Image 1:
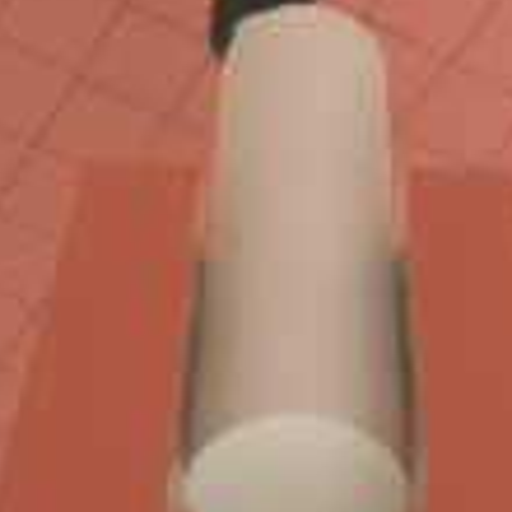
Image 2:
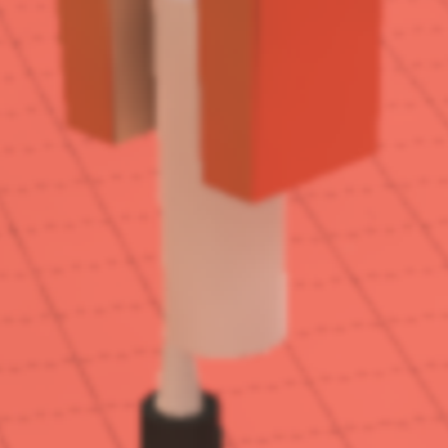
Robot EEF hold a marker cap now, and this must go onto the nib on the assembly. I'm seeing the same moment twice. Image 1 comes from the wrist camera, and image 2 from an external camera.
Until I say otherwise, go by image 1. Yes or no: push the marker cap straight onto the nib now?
No. Shift the marker cap 5 mm left and 4 mm farther from the camera. Then guide it straight on.
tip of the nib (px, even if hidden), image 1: (256, 100)
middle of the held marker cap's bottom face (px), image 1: (304, 69)
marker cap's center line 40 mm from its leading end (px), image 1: (298, 397)
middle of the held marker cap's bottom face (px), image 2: (225, 332)
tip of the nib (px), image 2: (177, 332)
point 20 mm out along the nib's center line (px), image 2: (172, 190)
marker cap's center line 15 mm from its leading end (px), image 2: (222, 225)
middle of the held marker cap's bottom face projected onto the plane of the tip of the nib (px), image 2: (225, 333)
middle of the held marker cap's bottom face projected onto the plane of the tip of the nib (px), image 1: (304, 68)
